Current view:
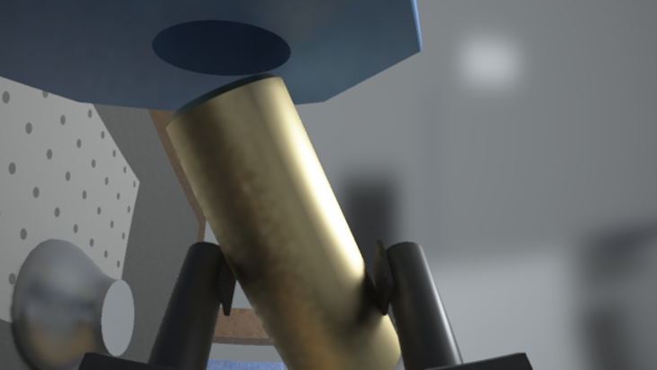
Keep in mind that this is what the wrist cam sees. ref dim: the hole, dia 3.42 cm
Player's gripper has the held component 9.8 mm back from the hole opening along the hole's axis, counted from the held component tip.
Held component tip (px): [221, 97]
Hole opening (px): [221, 52]
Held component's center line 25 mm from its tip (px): [261, 189]
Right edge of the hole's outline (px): [289, 57]
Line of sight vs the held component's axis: 81 degrees
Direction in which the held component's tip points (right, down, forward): [-0.41, -0.91, 0.00]
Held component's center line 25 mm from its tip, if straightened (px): [217, 198]
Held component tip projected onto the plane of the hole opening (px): [223, 60]
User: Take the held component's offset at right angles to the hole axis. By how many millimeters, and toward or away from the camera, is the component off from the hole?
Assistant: 5.3 mm away from the camera.
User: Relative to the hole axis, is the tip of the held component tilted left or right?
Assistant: Left
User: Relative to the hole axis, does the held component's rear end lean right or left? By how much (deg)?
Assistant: Right, 26 degrees
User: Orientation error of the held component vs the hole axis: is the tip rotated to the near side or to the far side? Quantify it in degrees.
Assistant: Near side, 6 degrees
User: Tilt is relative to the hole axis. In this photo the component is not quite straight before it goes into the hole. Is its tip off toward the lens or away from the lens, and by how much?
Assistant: Toward the lens, 6°
